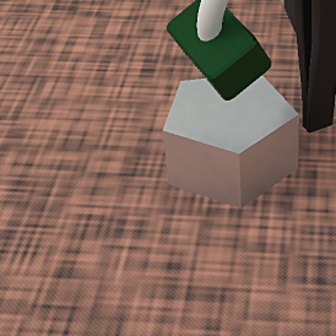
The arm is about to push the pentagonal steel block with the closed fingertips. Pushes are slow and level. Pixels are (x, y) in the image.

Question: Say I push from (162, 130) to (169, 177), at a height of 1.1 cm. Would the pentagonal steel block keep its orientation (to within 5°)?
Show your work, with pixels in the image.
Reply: In the image, it goes mostly down.
The center of mass is at (229, 136). Projected to the push's height, it's at (230, 149).
The push's line passes left of the center of mass.
Pushing down, left of the center of mass, turns it counterclockwise.
Answer: No.
